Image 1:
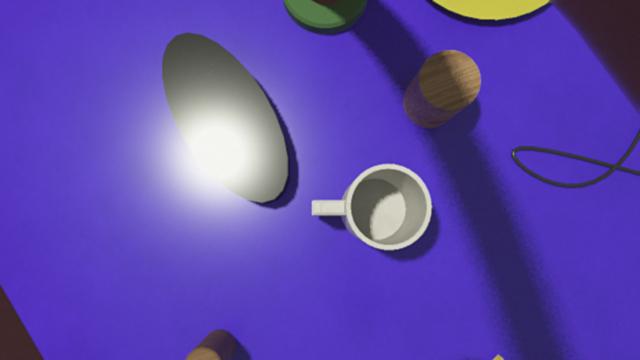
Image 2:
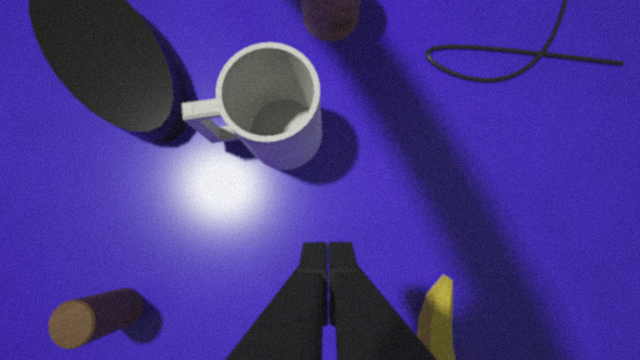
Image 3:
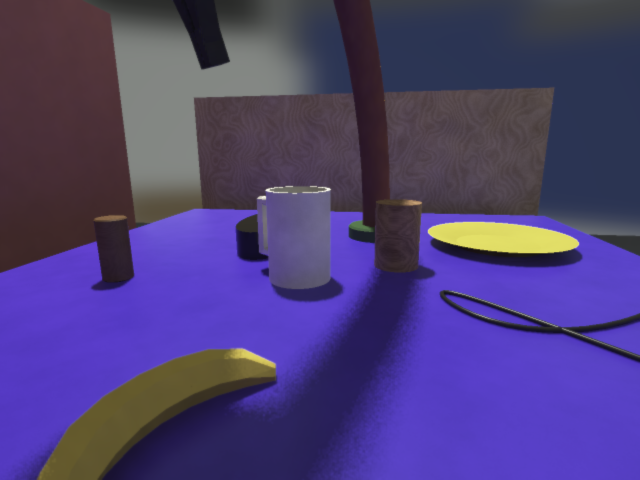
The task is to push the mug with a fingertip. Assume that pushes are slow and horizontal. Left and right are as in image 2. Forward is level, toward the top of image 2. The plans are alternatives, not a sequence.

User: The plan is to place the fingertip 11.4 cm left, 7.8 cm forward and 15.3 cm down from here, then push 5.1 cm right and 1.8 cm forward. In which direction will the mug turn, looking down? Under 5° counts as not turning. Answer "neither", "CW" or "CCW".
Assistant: neither

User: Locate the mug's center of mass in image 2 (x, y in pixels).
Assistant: (270, 119)

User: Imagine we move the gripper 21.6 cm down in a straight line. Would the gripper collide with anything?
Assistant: Yes.

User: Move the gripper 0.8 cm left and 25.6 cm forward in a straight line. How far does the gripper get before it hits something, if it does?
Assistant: All the way

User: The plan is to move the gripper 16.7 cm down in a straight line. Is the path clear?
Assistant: Yes
